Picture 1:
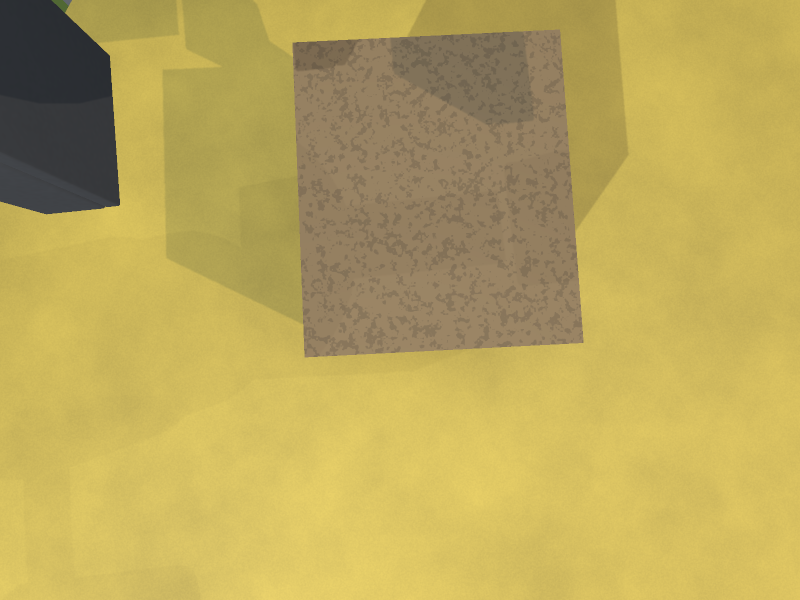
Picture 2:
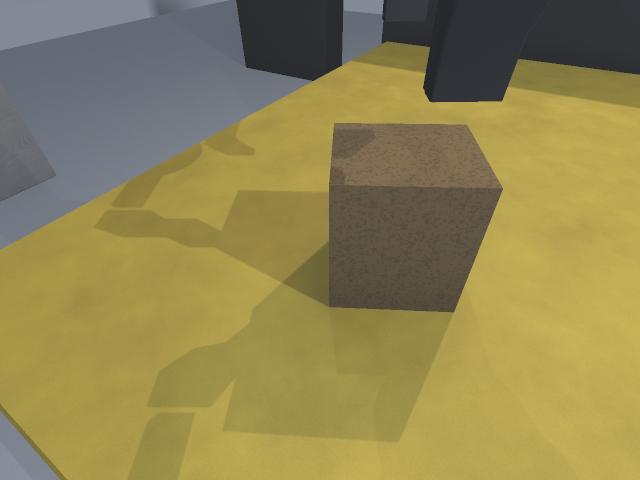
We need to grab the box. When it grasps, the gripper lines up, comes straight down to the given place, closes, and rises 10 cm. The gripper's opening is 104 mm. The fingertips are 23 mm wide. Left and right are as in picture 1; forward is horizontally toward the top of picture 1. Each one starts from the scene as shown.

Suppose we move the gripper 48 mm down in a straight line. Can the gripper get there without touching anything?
Yes

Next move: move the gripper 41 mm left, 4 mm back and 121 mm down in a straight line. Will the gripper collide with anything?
Yes

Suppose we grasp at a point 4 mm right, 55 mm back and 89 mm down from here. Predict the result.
The fingers miss it, and close on air.

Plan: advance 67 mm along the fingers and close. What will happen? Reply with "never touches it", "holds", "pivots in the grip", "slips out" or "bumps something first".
holds

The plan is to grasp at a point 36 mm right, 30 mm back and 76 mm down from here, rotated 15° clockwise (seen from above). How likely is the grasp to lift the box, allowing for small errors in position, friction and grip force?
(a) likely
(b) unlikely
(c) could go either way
b

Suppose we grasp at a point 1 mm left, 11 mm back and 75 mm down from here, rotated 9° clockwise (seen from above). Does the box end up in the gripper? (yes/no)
yes

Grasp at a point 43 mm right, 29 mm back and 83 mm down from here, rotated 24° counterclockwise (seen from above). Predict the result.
It slips out as the fingers close.

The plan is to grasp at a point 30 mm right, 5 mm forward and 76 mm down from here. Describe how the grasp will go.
A finger hits the box on the way in.

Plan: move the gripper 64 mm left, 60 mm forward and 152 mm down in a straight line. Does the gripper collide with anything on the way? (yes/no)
yes

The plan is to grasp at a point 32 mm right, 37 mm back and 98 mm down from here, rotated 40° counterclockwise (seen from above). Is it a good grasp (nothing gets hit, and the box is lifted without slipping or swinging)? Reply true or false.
false

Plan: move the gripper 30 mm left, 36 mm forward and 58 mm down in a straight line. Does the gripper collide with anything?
Yes.

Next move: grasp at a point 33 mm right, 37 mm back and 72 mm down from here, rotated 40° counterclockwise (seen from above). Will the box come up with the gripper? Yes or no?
No

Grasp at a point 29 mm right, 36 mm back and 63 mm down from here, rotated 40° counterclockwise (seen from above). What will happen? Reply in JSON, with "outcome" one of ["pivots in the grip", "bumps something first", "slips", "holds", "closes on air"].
{"outcome": "slips"}
